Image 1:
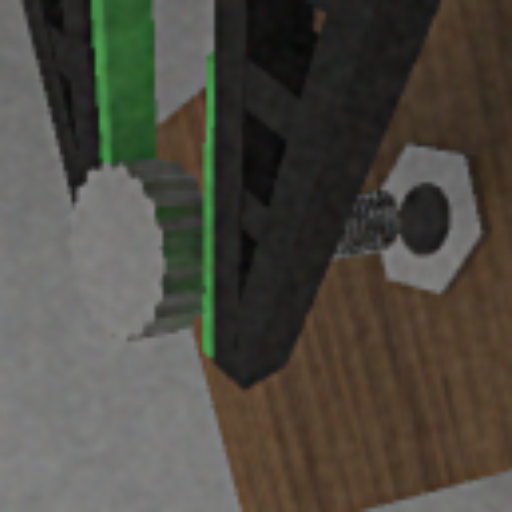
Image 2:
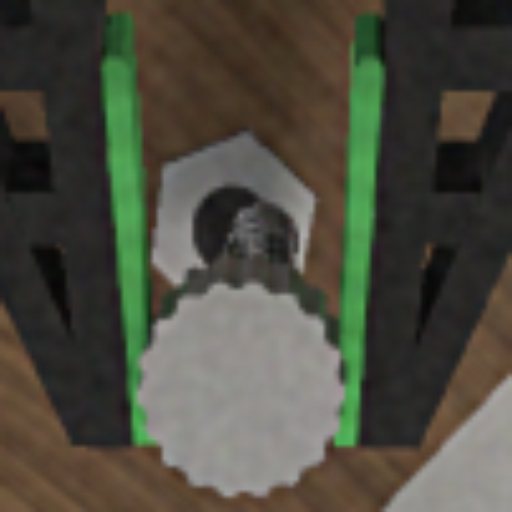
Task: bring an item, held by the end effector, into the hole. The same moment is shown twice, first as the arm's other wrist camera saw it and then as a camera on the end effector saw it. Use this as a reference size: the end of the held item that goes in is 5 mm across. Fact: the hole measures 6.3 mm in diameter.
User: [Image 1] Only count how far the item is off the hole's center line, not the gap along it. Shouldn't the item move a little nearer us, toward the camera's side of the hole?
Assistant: No
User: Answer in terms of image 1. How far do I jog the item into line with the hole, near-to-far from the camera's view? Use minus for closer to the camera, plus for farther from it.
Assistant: +3.4 mm
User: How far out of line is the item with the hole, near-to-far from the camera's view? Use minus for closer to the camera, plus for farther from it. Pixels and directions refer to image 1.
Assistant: -3.4 mm
